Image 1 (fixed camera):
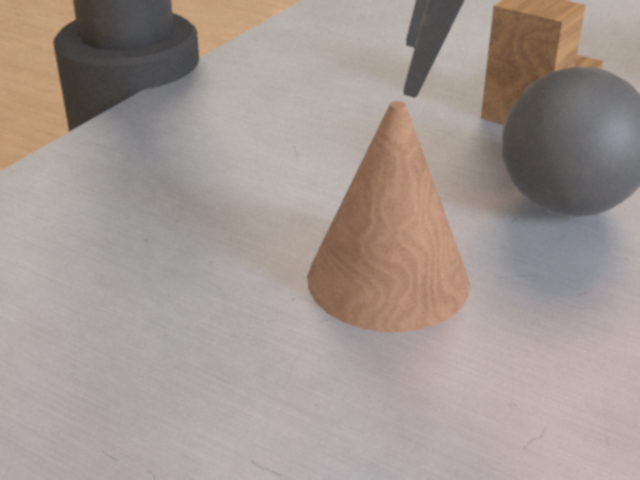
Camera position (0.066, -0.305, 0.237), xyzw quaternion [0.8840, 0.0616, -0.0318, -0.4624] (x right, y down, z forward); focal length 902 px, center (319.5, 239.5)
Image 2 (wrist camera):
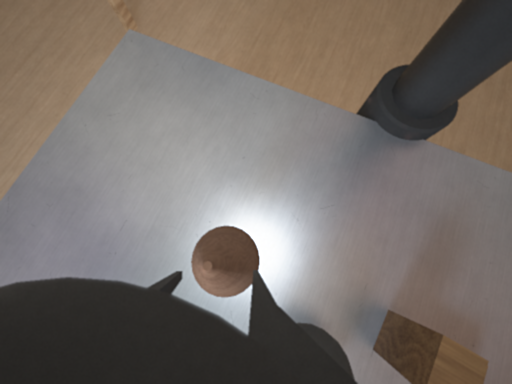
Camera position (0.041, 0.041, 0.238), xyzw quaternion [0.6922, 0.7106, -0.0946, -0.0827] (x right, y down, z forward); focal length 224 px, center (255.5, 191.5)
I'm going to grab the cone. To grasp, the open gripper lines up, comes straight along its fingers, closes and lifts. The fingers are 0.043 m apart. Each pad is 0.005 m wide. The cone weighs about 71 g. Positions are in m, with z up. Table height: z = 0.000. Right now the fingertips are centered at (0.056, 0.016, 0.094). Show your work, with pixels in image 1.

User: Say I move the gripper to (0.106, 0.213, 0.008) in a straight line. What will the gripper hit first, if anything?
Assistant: Path of the gripper's tip: (410, 69) to (502, 73)
Height above the table: 0.094 m to 0.008 m
After 0.135 m, a finger hits the stepped block at (499, 6).
Answer: The stepped block
